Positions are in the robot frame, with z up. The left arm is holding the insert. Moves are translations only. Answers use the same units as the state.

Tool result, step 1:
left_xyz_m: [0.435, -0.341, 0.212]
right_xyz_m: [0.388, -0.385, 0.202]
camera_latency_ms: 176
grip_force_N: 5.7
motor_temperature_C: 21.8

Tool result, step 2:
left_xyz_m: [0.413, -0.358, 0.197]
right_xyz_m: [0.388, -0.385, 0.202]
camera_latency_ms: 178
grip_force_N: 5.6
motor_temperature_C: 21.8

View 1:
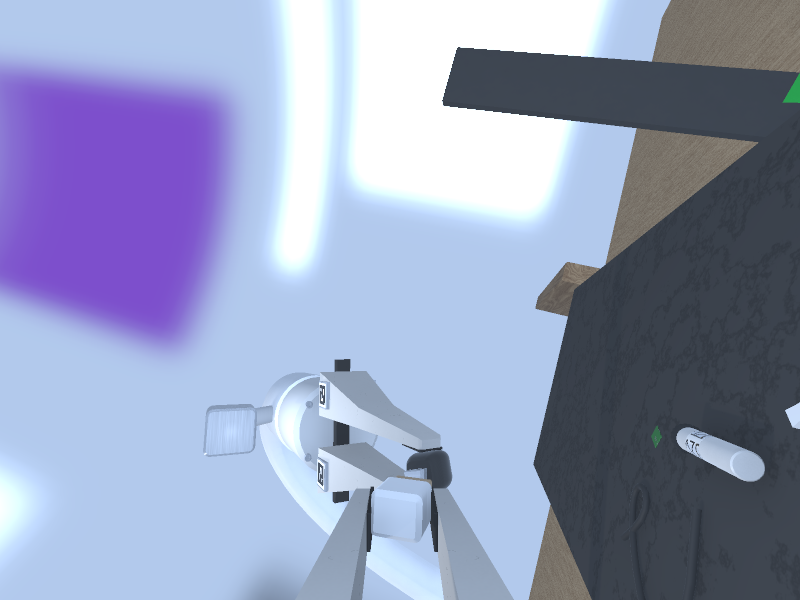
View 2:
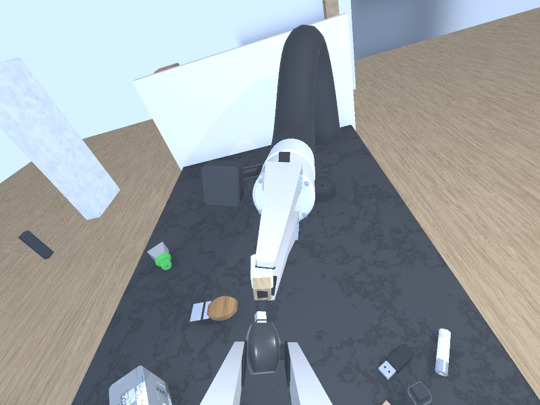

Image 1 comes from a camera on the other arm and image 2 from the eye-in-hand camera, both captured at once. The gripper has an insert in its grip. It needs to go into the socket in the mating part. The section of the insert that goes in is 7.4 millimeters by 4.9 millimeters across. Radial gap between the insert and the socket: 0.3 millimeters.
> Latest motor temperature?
21.8 C
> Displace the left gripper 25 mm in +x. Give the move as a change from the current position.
[0.025, 0.000, 0.000]
